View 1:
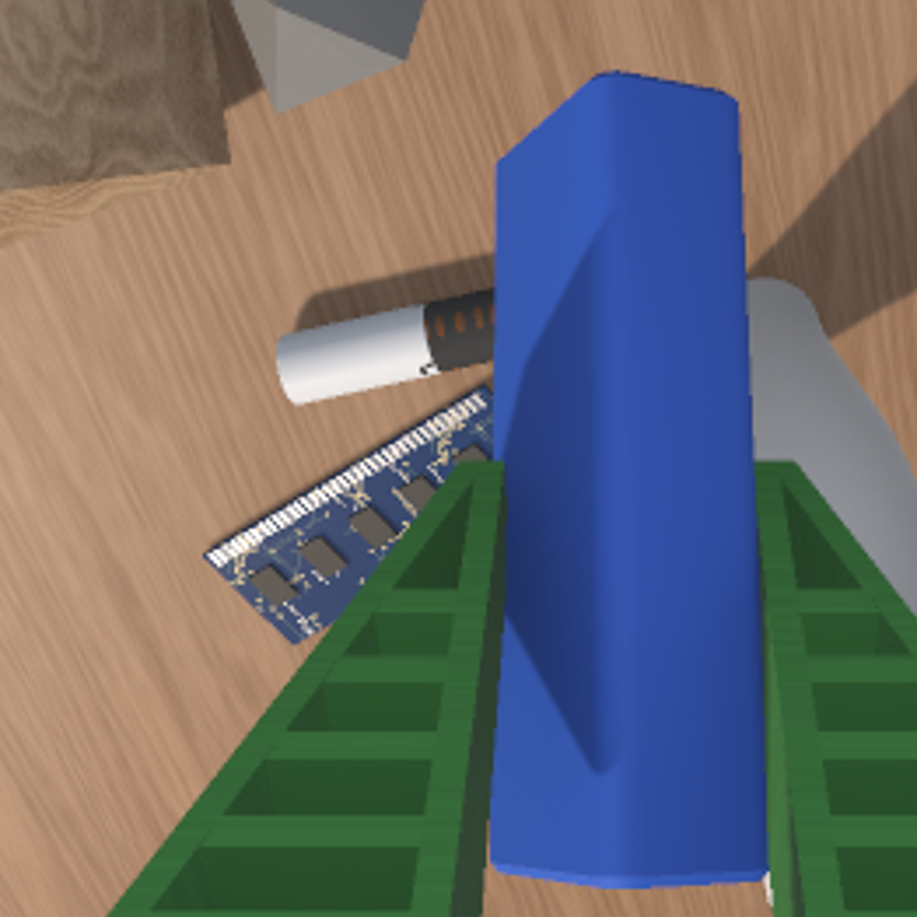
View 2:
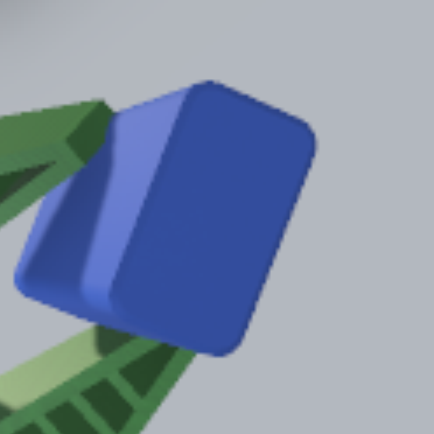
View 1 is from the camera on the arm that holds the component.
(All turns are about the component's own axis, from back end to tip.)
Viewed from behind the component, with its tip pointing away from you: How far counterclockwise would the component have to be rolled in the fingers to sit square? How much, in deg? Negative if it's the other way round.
26.3
